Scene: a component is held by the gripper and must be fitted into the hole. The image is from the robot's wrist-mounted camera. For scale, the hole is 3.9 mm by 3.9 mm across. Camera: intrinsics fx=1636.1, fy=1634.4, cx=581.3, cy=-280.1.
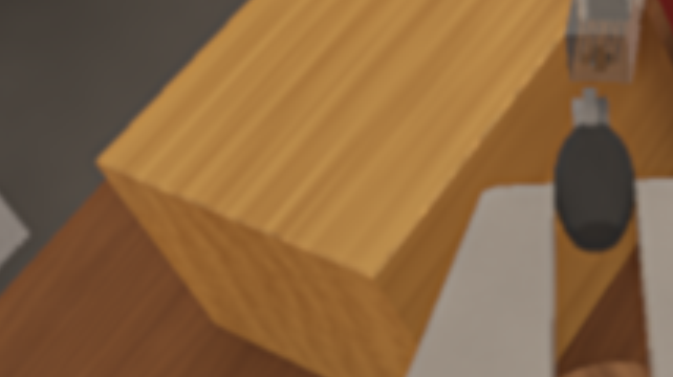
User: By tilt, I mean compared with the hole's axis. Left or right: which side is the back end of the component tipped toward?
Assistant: Right
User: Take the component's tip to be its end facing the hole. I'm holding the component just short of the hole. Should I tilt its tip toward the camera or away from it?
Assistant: Toward the camera.
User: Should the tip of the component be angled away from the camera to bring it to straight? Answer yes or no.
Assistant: no
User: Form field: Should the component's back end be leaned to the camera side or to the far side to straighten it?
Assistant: The back end should be leaned 22° to the far side.
